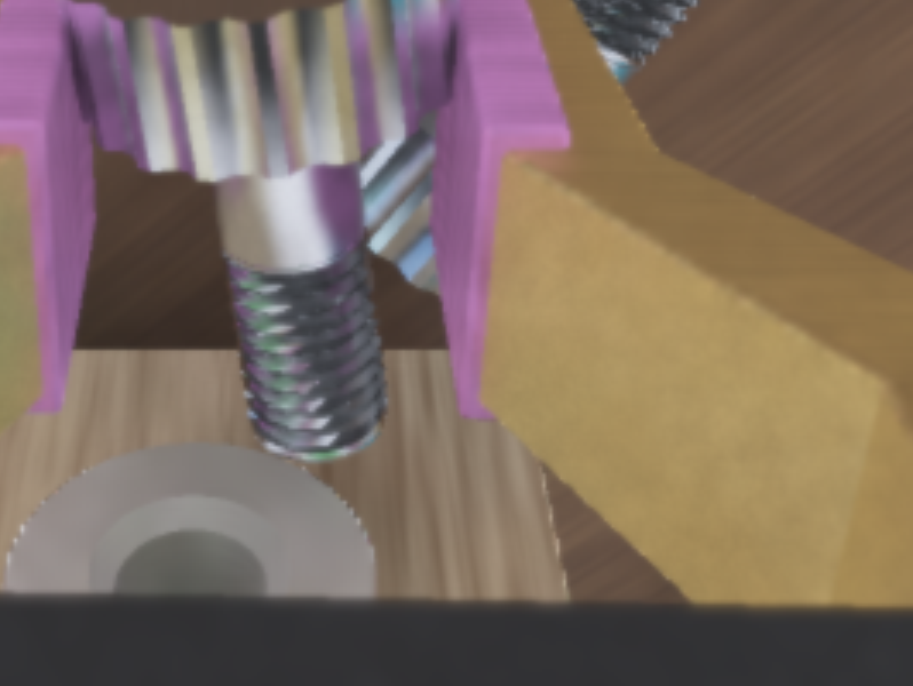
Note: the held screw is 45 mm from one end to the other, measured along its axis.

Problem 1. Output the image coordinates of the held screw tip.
(320, 417)

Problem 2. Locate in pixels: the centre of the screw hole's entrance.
(189, 569)

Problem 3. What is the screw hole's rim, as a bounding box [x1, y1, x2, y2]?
[112, 513, 266, 630]

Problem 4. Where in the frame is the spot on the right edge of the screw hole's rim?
(267, 568)

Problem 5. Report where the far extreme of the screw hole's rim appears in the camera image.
(192, 512)

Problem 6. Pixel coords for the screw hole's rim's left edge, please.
(112, 569)

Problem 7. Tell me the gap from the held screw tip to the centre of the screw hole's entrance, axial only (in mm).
7.2 mm

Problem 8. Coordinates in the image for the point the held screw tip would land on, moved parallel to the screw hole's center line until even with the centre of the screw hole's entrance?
(319, 481)

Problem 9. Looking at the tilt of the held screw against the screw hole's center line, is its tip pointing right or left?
right

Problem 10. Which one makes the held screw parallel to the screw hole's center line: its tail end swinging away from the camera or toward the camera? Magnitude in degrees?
toward, 1 deg

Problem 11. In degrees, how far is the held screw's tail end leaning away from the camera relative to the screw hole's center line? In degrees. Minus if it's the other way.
1

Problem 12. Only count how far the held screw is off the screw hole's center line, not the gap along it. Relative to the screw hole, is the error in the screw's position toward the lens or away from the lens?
Away from the lens
